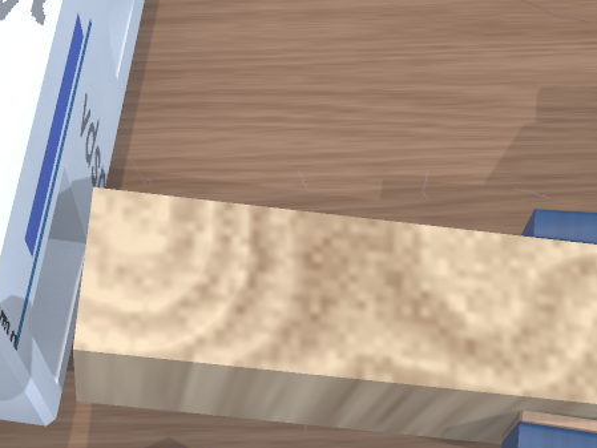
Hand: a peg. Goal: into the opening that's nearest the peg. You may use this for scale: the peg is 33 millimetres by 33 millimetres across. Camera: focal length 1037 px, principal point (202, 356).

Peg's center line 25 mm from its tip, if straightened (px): (207, 315)
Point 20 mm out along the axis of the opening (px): (158, 293)

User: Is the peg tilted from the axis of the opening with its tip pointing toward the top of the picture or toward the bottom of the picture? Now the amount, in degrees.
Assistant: 1° down
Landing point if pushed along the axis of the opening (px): (57, 295)

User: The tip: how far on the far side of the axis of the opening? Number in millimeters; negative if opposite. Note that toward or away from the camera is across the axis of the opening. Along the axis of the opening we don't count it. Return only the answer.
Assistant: -0.8
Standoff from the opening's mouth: 5.5 mm

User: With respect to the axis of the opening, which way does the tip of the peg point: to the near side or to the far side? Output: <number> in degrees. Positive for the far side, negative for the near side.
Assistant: -8
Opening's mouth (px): (60, 280)
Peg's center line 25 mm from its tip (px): (208, 312)
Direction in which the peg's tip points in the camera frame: [-0.99, -0.10, -0.06]
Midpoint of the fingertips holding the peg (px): (517, 341)
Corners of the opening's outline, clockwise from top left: (64, 165), (87, 243), (57, 384), (27, 326)
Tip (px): (84, 299)
